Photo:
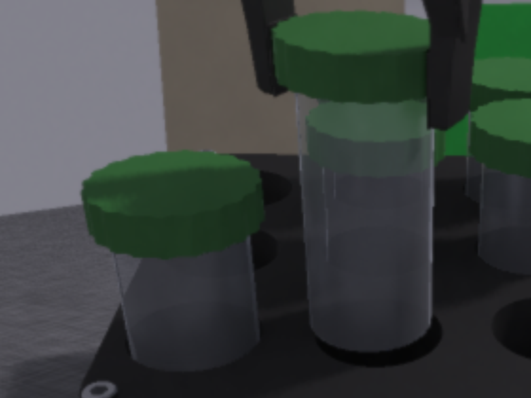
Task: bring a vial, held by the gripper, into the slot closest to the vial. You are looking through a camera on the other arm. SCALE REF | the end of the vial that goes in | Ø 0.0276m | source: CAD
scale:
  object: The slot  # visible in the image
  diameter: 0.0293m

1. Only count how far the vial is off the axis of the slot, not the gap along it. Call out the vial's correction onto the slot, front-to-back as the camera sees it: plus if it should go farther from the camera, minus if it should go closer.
-2.2 mm

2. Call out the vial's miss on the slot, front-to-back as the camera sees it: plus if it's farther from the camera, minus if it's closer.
+2.2 mm

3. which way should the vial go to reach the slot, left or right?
right

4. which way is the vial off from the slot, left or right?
left

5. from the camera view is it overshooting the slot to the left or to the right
to the left
